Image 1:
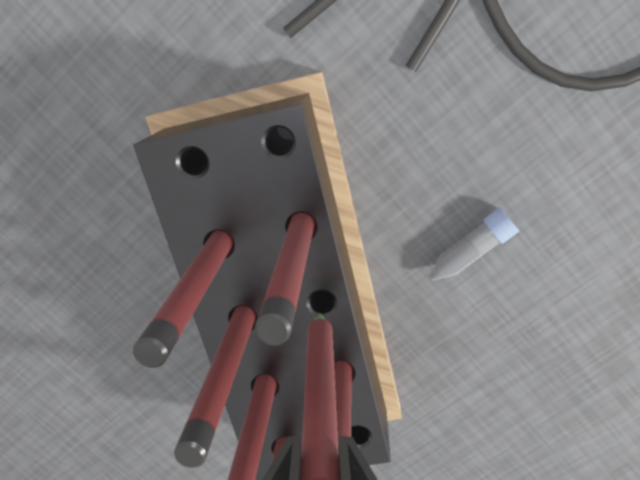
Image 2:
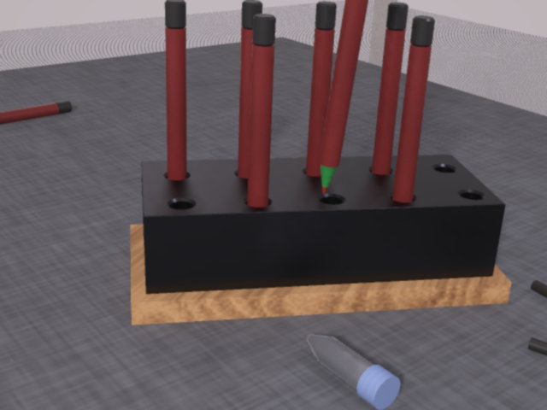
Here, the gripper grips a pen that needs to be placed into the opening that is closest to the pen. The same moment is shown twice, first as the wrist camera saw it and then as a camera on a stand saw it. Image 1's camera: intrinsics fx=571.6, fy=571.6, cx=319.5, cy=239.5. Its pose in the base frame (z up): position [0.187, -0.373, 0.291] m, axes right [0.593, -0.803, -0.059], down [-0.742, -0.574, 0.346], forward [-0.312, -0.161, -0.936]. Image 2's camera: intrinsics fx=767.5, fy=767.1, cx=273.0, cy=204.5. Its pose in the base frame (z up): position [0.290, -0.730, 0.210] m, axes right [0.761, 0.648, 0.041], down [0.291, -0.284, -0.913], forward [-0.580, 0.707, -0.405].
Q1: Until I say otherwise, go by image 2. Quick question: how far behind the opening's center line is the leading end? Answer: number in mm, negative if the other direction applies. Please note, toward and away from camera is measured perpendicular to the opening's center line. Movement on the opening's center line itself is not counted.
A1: 1
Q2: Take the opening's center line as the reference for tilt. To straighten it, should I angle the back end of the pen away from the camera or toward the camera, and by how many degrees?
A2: Away from the camera, 3 degrees
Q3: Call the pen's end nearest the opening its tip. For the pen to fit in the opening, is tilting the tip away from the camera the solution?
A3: No
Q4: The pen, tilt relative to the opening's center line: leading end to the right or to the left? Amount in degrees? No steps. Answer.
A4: Left, 5 deg
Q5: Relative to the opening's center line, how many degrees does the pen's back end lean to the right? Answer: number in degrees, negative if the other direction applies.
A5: 5
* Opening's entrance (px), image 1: (322, 303)
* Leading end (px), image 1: (320, 314)
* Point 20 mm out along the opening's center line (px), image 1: (319, 324)
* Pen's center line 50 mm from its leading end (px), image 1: (320, 366)
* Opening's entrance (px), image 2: (331, 199)
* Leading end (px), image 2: (323, 193)
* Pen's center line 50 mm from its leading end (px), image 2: (339, 100)
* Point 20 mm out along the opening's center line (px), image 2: (334, 162)
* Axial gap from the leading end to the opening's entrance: 3 mm
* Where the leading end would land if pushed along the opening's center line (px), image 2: (323, 197)
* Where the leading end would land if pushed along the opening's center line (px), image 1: (320, 311)
